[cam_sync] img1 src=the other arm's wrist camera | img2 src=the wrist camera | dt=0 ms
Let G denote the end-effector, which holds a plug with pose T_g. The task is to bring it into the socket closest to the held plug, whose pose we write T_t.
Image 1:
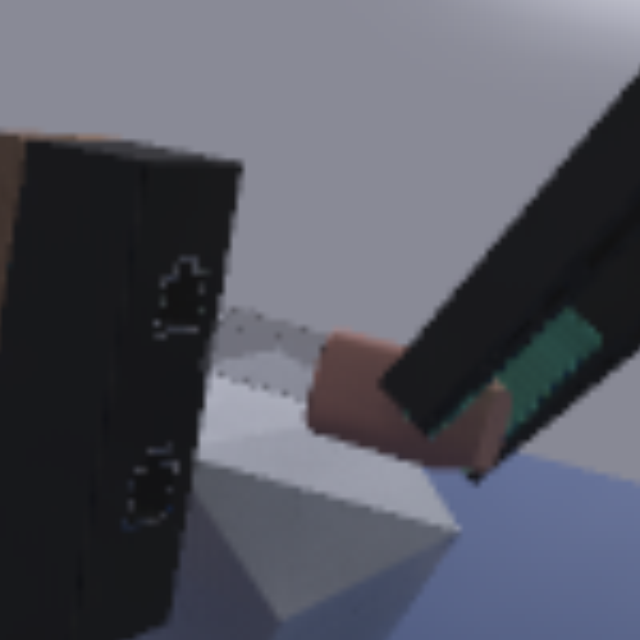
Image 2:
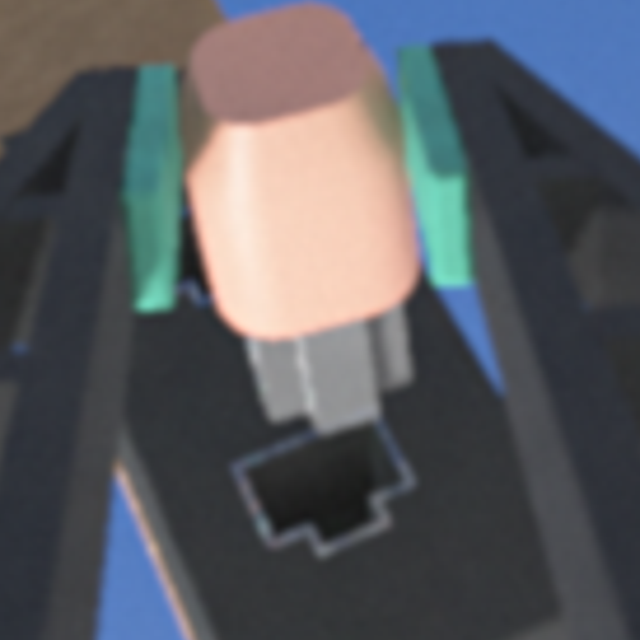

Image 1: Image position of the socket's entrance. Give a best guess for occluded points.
(181, 303)
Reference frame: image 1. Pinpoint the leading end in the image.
(221, 348)
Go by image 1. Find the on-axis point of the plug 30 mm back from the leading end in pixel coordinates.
(442, 414)
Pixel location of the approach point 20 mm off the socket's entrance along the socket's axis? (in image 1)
(322, 334)
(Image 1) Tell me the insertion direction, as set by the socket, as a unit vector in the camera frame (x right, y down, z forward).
[-0.90, -0.18, 0.41]
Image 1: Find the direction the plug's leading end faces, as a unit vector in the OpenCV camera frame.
[-0.90, -0.24, 0.37]
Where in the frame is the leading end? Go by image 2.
(330, 370)
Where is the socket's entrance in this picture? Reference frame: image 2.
(323, 475)
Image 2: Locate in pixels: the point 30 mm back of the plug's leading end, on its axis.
(289, 127)
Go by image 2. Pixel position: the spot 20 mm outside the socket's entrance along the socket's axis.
(312, 344)
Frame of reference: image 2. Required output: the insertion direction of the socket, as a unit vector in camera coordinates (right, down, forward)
[0.07, 0.70, 0.71]
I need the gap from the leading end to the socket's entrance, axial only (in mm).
8 mm
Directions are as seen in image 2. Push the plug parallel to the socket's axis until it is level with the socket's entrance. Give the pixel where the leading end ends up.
(334, 419)
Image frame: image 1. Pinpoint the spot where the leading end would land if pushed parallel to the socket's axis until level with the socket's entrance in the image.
(166, 336)
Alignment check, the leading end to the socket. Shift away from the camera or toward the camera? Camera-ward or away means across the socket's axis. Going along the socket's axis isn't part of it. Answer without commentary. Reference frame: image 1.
Away
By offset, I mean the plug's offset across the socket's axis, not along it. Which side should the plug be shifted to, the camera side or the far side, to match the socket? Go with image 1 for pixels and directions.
The far side, 2 mm.
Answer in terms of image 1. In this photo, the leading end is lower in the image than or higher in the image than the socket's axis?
Lower
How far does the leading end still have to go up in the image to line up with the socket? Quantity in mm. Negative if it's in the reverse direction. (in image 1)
5
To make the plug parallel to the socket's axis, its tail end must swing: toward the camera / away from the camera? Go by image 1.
Toward
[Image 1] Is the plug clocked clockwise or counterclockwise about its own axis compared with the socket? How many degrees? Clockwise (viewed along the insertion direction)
Clockwise, 10°
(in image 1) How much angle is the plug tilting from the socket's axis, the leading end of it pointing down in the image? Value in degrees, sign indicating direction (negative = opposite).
-4
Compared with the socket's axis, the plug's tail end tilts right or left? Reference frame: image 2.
Left
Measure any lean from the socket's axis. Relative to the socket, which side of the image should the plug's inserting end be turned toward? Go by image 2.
Left
